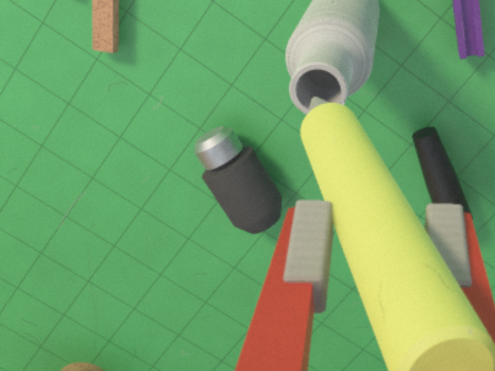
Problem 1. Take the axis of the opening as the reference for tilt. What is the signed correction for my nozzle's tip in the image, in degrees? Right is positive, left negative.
16°

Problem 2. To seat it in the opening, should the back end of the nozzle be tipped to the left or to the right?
left

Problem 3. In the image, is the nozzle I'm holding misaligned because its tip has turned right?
No
